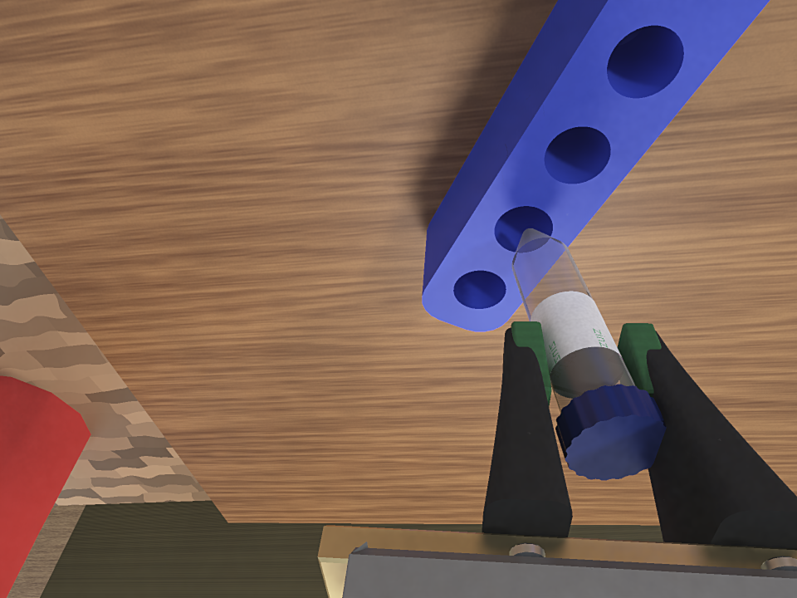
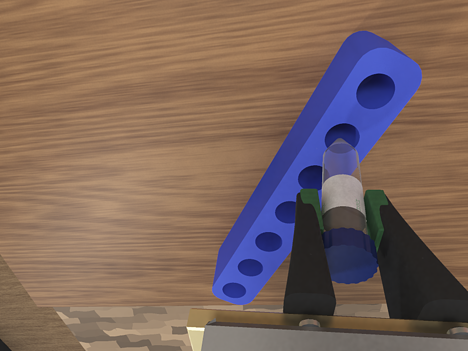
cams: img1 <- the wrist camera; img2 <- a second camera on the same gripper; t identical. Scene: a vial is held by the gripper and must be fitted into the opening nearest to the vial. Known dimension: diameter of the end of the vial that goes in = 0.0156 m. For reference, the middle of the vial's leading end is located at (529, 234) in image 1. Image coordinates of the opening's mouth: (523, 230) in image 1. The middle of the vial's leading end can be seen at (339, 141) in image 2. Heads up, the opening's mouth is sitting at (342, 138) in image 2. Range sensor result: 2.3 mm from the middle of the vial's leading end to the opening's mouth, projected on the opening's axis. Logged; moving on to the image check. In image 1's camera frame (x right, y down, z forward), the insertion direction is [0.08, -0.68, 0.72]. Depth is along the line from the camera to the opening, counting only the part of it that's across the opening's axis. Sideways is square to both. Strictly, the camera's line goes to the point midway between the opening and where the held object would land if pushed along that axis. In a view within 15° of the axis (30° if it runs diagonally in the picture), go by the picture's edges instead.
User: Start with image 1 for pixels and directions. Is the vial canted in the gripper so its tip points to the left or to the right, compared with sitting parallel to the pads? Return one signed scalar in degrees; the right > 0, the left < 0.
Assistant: -7
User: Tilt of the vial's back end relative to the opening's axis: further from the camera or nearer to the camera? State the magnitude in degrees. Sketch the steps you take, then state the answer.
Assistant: If it were straight, the vial would be seen about 37° from end-on
It's seen about 35° from end-on
Its back end leans 37 - 35 = 2° nearer to the camera, so its tip points further from the camera
Answer: 2 degrees nearer
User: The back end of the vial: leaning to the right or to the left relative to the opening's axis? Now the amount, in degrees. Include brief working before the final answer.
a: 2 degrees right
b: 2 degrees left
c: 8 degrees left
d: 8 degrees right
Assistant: Tip at (529, 234)
50 mm back along its center line: (580, 357)
If it were straight, that would be at (548, 370)
The difference has a component of 33.2 px to the right
At about 4.72 px/mm, that's 33.2 / 4.72 = 7.0 mm
Its back end leans asin(7.0 / 50) = 8° that way, so its tip points to the left
Answer: d
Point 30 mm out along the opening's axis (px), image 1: (532, 302)
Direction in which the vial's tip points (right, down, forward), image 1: [-0.04, -0.62, 0.78]
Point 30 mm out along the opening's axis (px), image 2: (354, 172)
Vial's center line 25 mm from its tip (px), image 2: (341, 172)
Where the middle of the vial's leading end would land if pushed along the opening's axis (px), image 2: (338, 139)
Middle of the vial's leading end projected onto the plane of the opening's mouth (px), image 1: (528, 229)
